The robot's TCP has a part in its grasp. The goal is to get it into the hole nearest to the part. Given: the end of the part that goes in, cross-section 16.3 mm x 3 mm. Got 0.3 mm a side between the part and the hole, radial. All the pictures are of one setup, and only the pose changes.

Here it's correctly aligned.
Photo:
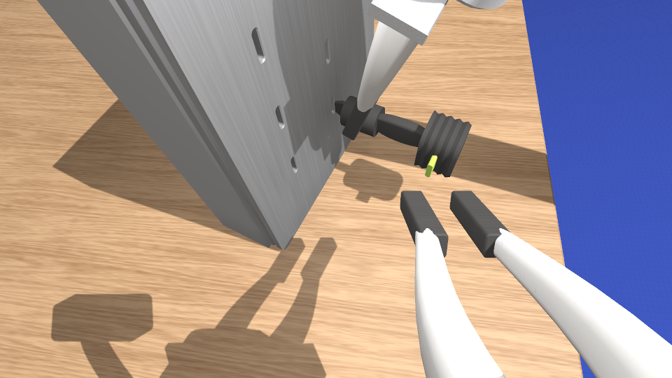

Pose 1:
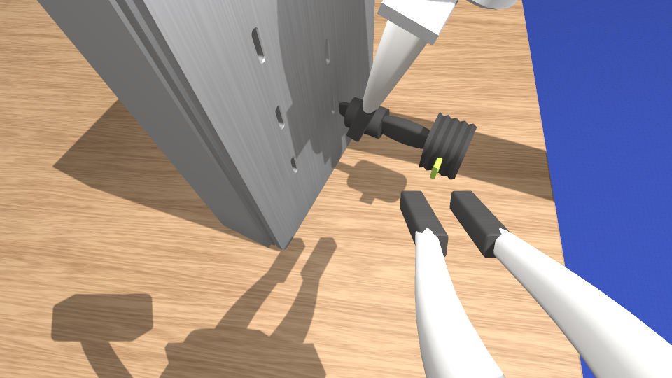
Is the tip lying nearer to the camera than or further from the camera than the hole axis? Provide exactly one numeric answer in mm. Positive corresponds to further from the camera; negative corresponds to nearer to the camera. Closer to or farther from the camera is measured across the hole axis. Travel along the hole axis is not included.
0.0

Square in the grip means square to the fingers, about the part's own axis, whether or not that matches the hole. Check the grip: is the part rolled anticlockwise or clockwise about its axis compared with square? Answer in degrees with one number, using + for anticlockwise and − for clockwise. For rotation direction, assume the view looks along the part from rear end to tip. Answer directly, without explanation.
1

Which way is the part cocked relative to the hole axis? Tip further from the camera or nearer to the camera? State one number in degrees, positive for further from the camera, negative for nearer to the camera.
0

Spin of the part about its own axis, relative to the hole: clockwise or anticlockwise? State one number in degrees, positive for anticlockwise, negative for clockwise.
0

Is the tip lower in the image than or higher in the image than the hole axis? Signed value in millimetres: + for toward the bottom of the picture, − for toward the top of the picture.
0.0

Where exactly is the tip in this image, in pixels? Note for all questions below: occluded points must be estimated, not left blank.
(339, 108)

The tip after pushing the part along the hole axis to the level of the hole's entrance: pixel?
(333, 105)

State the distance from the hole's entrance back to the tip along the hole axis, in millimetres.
5.4
